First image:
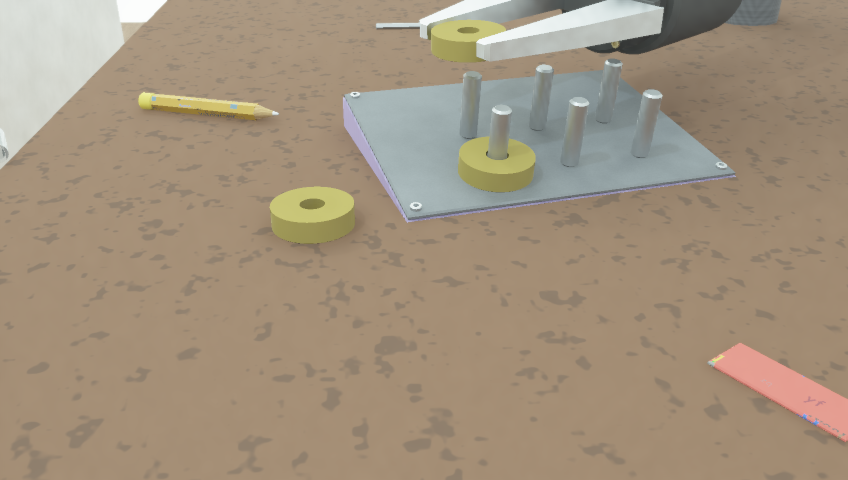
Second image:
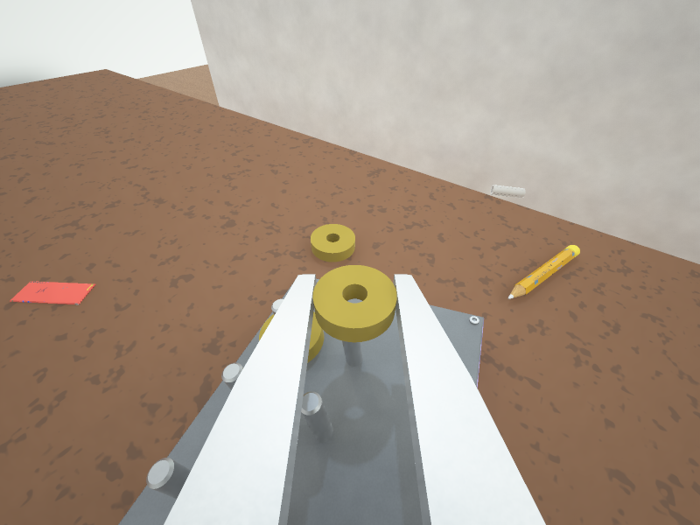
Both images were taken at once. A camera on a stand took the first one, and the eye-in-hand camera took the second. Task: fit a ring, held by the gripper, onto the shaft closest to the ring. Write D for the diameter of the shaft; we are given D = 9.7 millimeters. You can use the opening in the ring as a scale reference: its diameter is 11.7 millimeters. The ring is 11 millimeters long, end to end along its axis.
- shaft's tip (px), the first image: (472, 73)
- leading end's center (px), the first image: (468, 50)
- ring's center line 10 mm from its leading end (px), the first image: (468, 31)
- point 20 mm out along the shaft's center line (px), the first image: (475, 37)
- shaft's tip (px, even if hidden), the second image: (347, 323)
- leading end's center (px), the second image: (354, 308)
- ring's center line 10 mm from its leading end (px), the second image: (354, 294)
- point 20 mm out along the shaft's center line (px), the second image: (343, 297)
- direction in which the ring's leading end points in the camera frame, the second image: [0.00, 0.74, 0.67]
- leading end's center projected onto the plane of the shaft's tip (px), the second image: (356, 322)
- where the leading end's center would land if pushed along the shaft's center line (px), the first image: (466, 71)

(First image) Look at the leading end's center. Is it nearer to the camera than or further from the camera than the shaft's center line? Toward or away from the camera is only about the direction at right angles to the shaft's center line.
further

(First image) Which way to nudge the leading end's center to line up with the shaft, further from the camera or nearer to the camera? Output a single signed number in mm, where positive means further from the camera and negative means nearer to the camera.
-3.1

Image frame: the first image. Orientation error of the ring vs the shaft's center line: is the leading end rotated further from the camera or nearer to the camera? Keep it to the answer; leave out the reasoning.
nearer

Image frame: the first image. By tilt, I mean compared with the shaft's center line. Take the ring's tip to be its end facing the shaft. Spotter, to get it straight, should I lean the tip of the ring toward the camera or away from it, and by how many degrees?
Away from the camera, 4°

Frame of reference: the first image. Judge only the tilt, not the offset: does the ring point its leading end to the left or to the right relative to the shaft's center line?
right

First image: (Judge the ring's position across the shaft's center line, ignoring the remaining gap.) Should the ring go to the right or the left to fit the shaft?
It should go to the right.

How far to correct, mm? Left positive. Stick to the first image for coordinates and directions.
-3.4 mm

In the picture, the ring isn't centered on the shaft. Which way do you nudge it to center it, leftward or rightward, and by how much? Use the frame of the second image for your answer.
Leftward, 4.6 mm
